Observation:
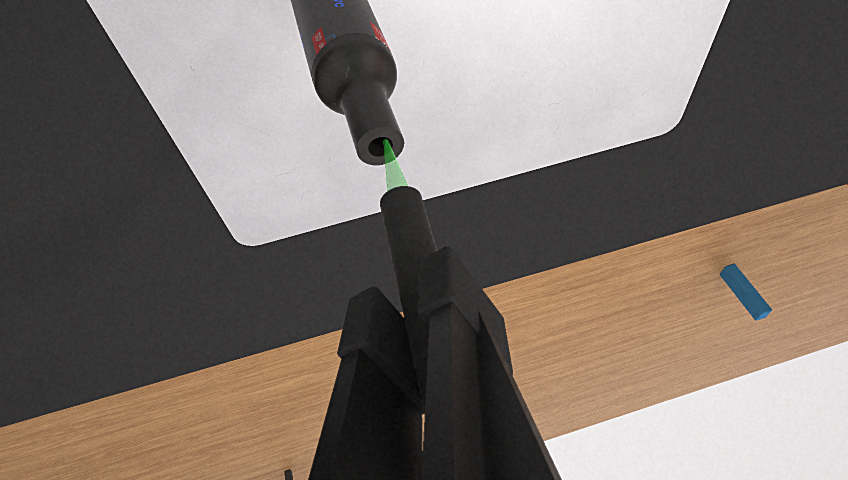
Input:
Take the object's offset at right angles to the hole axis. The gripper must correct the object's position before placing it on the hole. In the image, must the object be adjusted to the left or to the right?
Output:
To the left
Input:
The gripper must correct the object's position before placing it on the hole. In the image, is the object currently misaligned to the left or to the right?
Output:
To the right
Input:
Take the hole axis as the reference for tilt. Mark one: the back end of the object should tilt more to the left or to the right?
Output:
right
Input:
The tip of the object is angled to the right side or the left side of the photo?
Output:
It is angled to the right side.
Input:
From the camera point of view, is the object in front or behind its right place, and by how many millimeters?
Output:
In front, 4 mm
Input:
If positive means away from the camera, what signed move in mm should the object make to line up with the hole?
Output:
+4 mm
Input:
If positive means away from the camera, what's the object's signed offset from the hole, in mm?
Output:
-4 mm
